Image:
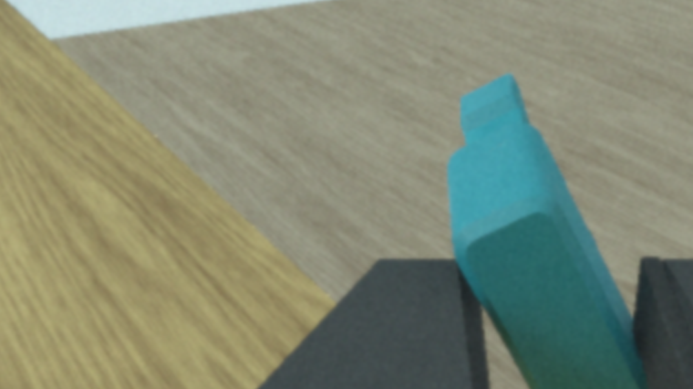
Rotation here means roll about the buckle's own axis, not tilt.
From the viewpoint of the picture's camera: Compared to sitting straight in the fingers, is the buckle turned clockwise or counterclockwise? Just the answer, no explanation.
counterclockwise
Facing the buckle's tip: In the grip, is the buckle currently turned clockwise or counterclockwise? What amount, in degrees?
27.9 degrees clockwise
